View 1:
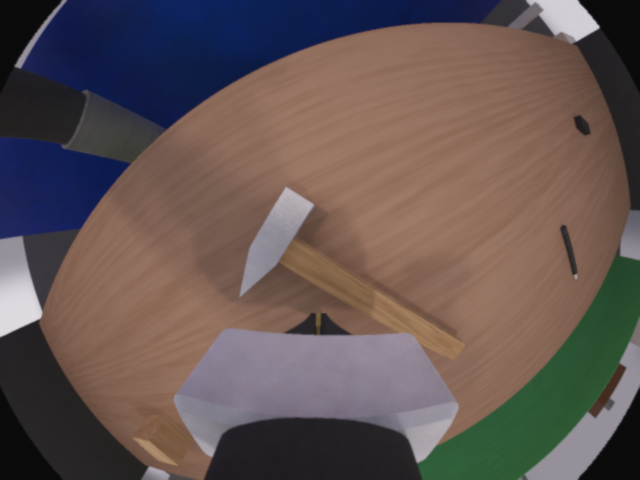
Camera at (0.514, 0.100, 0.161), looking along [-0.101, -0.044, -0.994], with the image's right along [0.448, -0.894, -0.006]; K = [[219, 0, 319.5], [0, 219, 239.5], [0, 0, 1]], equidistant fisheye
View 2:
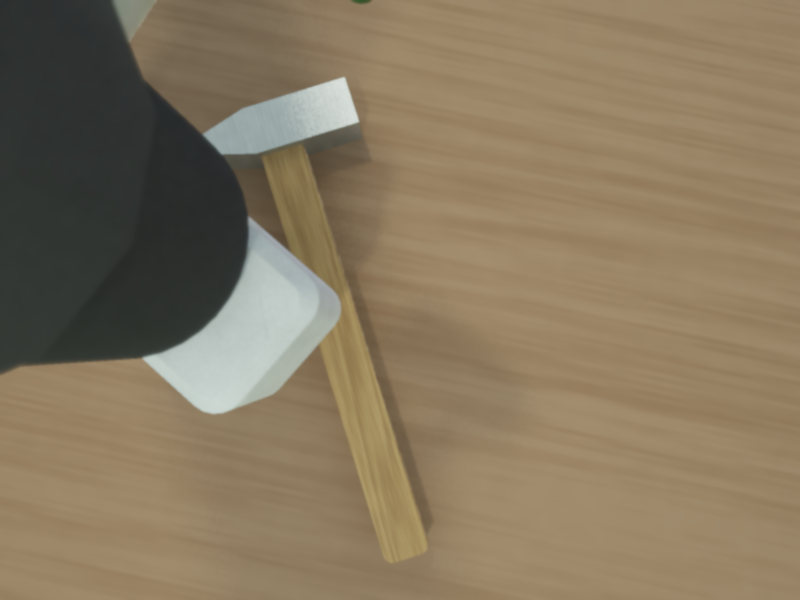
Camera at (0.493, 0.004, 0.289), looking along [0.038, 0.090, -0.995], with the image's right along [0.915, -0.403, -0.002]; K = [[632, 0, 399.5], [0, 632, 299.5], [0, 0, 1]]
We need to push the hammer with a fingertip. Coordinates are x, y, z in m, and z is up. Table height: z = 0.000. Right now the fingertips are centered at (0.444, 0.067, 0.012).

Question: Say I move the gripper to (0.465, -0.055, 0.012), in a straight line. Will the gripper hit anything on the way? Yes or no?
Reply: Yes

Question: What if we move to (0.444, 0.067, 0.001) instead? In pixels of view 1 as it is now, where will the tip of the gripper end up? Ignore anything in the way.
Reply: (318, 314)
